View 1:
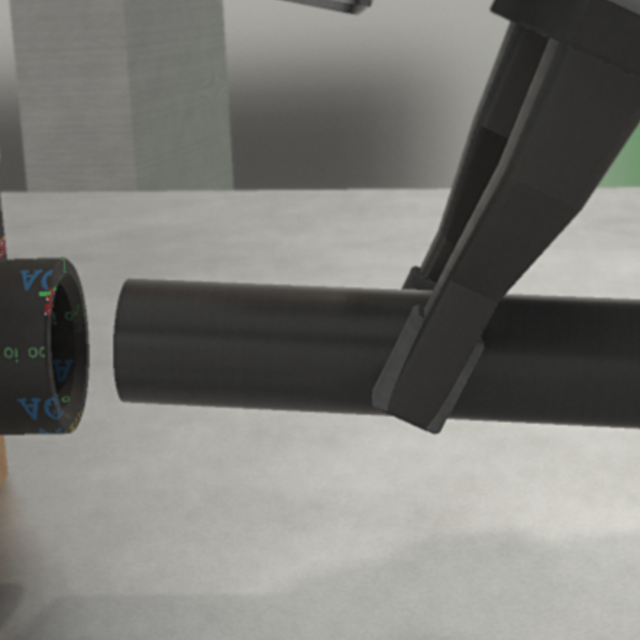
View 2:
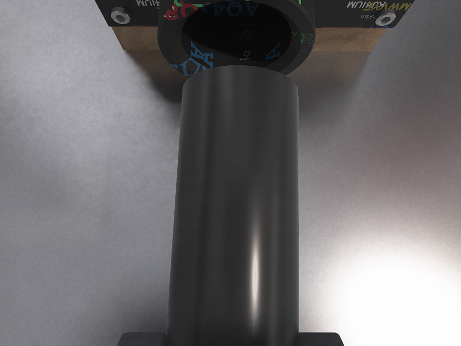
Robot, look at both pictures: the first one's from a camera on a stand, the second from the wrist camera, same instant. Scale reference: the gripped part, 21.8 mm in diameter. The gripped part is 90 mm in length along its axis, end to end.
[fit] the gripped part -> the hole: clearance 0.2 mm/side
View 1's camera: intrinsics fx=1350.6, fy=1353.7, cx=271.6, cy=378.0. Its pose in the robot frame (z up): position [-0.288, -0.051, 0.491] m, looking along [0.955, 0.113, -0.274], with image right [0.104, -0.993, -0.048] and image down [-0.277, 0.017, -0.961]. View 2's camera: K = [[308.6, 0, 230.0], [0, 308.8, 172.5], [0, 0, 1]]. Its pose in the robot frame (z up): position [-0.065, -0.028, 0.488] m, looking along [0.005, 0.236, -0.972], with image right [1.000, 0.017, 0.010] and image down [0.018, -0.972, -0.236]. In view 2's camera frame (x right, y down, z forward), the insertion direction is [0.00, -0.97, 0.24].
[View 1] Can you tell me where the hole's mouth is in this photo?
(69, 345)
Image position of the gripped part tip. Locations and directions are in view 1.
(127, 340)
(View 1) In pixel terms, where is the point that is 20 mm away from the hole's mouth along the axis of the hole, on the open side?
(182, 342)
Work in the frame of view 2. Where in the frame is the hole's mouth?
(236, 49)
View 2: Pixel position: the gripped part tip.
(240, 94)
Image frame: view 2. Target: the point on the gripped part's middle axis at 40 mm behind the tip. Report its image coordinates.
(232, 317)
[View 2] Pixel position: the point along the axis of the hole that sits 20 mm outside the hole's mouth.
(236, 144)
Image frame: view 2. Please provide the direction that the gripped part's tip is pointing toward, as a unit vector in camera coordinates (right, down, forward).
[0.04, -0.98, 0.17]
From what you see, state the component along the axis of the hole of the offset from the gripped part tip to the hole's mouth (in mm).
10.2 mm
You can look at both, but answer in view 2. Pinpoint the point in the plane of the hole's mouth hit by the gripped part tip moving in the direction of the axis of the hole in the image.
(239, 48)
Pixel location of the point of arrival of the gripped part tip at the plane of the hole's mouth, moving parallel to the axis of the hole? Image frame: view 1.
(70, 341)
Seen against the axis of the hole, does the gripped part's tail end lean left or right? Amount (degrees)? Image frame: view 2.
Left, 2 deg
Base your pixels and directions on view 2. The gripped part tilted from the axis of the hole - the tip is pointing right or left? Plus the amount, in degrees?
Right, 2 deg
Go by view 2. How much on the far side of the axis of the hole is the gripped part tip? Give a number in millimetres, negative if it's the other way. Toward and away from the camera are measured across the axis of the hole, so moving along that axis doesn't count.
-0.5
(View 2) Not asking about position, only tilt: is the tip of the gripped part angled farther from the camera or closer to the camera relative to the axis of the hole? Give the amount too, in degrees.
Closer, 4 deg
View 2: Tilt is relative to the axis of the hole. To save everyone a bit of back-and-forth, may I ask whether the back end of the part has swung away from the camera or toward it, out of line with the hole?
Away
